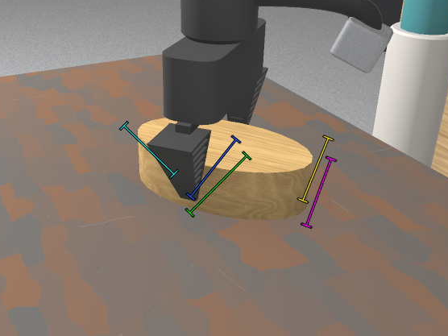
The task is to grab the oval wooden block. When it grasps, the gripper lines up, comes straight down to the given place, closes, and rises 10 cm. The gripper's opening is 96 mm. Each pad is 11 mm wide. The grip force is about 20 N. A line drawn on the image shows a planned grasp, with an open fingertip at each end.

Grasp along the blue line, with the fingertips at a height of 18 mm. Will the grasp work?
Yes
